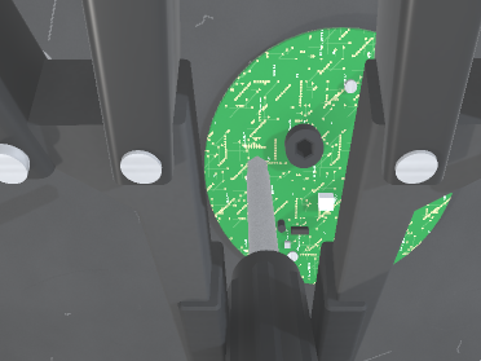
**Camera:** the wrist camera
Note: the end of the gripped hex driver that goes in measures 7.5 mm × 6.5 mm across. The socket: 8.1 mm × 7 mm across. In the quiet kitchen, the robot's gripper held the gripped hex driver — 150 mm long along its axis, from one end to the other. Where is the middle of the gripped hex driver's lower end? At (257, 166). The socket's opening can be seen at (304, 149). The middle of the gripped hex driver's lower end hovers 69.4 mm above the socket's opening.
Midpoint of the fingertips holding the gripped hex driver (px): (270, 349)
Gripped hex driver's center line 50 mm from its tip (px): (261, 228)
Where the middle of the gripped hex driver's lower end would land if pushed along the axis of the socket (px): (256, 116)
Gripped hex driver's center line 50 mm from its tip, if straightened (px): (257, 225)
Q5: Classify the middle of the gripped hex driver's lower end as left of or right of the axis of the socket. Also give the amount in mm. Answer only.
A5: Left, 21.7 mm
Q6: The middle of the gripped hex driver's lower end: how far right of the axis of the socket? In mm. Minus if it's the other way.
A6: -21.7
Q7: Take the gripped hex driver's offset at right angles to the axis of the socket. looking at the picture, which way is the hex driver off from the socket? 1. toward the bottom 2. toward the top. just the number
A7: 2
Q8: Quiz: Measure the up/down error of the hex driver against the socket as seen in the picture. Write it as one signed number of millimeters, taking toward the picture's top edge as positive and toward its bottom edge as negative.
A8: +14.2 mm
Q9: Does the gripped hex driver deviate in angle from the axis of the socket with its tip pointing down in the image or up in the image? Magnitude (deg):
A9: Up, 1°
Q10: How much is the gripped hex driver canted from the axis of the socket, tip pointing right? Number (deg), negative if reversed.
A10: -1
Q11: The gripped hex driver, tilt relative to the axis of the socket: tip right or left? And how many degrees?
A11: Left, 1°
